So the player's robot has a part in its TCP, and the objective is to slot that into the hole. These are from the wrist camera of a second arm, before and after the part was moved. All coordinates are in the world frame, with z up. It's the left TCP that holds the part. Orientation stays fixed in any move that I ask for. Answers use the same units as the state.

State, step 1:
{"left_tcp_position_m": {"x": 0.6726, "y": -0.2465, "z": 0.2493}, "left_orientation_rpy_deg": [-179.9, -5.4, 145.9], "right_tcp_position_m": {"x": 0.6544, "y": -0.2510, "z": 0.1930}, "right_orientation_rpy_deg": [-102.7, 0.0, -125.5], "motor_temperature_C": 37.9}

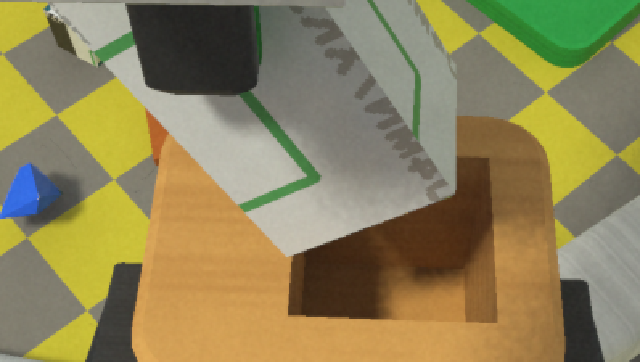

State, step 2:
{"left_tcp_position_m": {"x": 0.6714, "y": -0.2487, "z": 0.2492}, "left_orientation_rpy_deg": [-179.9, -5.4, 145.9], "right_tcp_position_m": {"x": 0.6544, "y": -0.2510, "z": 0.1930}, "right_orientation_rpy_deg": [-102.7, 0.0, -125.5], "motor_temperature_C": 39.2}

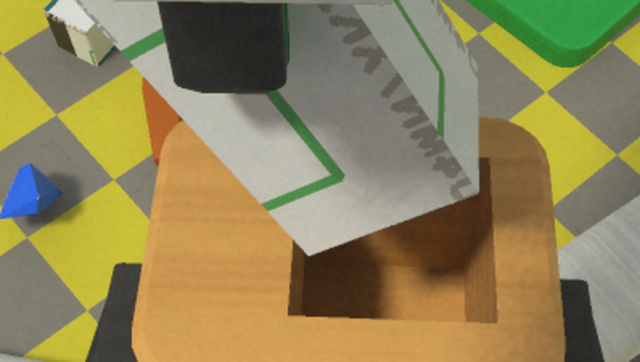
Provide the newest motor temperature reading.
39.2 C
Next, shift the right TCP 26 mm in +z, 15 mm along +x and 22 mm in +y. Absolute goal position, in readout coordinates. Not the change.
{"x": 0.6694, "y": -0.2290, "z": 0.2190}
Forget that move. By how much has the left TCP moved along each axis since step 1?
{"x": -0.0012, "y": -0.0022, "z": -0.0001}
